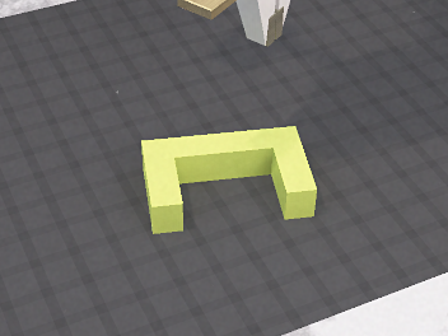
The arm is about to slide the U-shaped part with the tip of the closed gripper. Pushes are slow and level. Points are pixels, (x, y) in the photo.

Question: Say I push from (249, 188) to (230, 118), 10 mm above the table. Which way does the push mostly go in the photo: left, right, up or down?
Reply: up

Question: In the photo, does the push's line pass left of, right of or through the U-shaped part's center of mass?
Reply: Right of it

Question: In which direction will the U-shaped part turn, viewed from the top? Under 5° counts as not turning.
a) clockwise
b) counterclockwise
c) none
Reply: b
